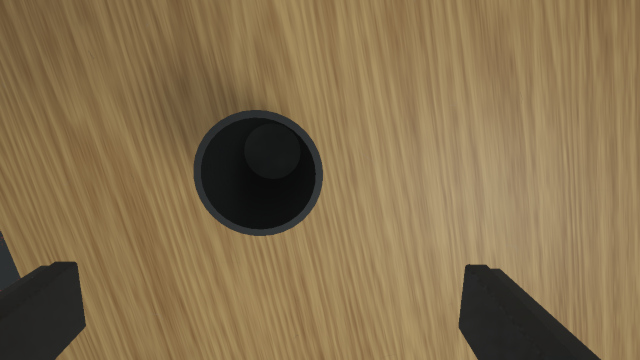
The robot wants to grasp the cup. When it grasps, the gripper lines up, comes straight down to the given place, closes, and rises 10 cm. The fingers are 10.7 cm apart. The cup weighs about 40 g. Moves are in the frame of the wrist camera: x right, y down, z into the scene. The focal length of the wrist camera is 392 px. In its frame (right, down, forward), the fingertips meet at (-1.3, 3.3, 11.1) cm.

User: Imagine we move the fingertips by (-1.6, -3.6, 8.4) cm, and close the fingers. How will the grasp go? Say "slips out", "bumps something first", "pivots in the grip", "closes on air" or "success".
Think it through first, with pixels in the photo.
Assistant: Open fingertips: (152, 172) and (368, 174)
Their height above the table: 6.2 cm
Way in: clear.
The fingers overlap it by 0.9 cm from their tips.
Width at the pads: 6.1 cm
Once gripped, the pads press on it head-on.
Weight: about 40 g
Center of mass: (267, 160), 0.3 cm horizontally from the middle of where it's gripped
The pads can hold that.
Answer: success

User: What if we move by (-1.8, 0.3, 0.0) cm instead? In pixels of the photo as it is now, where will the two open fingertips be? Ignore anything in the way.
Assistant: (17, 304) and (397, 306)

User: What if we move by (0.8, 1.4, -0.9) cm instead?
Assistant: (92, 357) and (503, 358)

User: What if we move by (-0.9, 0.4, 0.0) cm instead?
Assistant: (49, 309) and (428, 311)

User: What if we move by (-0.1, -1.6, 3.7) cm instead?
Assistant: (139, 224) and (424, 227)

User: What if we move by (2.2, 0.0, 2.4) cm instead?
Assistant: (189, 273) and (498, 275)

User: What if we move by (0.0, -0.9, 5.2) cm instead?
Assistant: (158, 236) and (416, 238)

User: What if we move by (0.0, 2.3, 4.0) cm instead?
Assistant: (145, 325) and (424, 326)

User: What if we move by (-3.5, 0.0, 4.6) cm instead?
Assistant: (63, 261) and (333, 262)
